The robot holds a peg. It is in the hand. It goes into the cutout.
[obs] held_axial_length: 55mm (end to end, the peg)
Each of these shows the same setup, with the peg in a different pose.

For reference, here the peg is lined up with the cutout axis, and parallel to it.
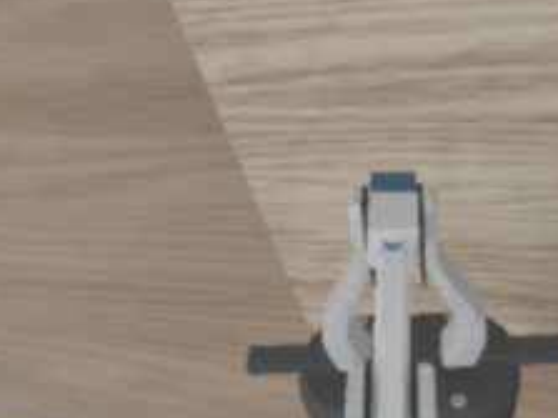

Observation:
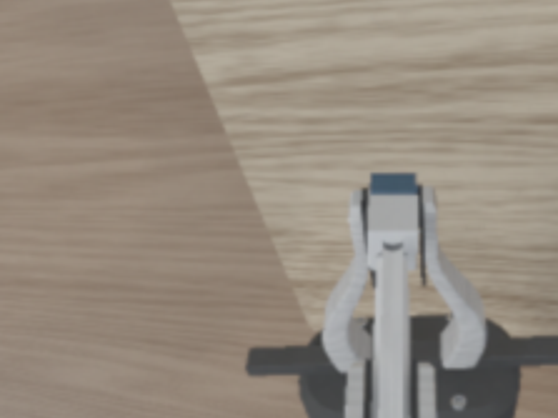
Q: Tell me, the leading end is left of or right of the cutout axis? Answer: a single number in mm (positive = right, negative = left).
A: 0.0
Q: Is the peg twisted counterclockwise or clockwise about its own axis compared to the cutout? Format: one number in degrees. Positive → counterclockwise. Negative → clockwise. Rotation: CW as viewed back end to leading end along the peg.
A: 0
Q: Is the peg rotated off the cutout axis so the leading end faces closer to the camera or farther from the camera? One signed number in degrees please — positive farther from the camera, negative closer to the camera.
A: 0

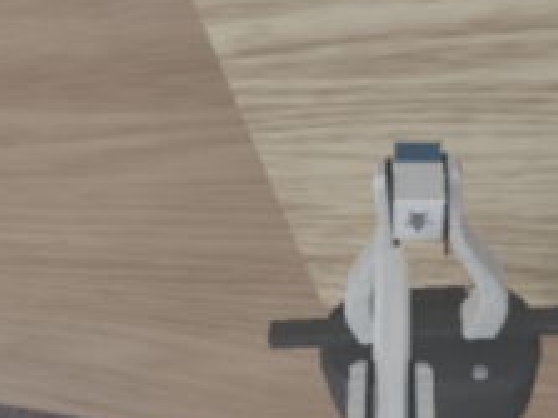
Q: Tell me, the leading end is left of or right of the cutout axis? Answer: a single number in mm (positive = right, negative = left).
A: -6.2
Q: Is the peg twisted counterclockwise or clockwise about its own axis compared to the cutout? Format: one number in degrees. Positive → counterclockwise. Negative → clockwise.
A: -1
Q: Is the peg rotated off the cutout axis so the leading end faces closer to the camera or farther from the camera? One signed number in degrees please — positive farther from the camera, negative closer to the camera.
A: 0

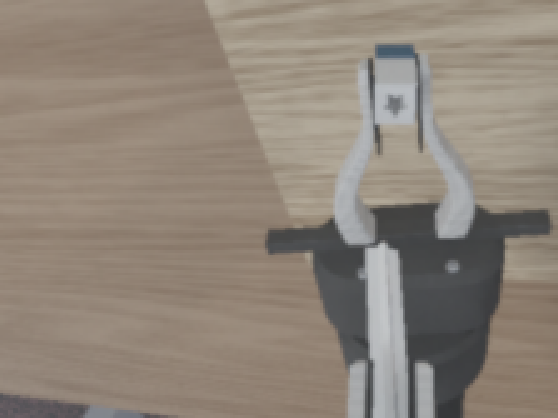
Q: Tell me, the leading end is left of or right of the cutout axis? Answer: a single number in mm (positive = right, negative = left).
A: -4.7
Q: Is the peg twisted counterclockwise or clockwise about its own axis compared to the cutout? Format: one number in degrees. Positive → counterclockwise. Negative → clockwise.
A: 24
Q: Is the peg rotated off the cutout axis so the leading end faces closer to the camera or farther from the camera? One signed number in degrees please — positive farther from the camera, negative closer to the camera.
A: -2

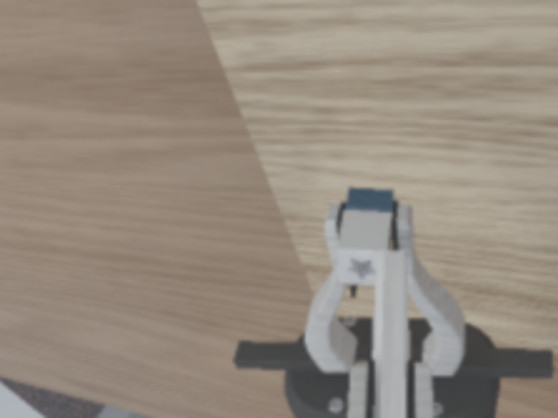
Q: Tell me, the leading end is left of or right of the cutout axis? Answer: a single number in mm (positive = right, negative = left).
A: 6.9
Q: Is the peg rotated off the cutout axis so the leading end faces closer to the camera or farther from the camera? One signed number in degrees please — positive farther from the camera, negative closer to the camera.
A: 3

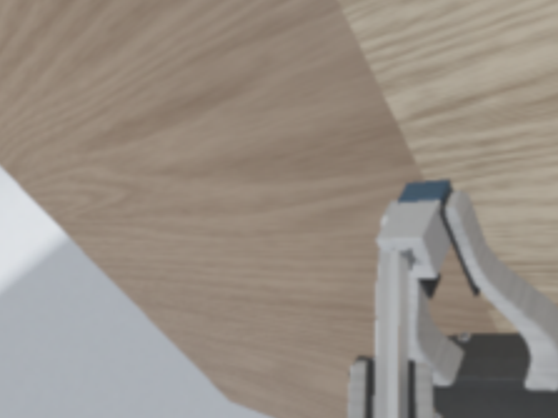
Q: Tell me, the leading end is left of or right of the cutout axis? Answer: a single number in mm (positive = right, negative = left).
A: -3.1
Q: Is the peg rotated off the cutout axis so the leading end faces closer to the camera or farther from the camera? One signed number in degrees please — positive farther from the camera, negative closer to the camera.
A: 7

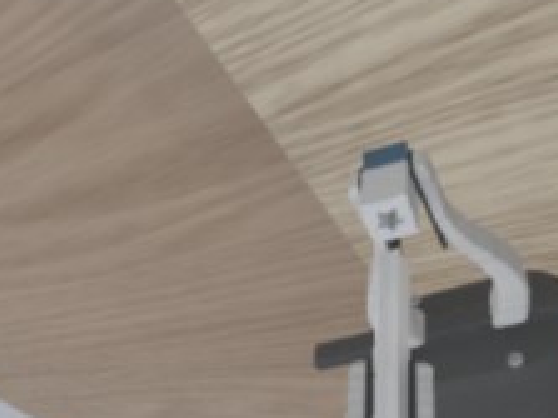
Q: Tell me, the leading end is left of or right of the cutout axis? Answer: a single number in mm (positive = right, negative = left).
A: 0.5
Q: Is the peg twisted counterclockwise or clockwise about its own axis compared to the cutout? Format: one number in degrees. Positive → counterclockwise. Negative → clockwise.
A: -7
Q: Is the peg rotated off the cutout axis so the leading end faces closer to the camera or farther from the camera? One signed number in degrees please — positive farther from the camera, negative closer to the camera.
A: 0

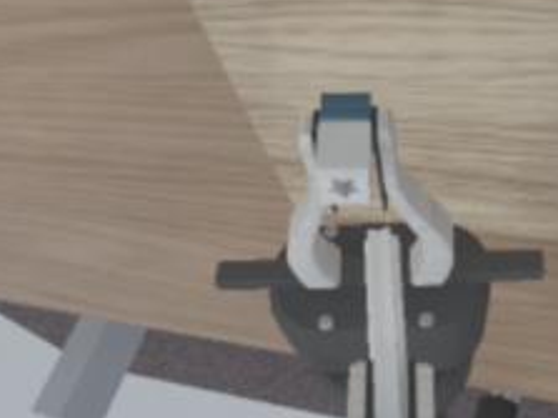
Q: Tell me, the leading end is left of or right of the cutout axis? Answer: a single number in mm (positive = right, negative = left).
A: 8.5
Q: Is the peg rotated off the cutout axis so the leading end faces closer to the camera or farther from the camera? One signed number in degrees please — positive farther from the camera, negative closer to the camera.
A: 0
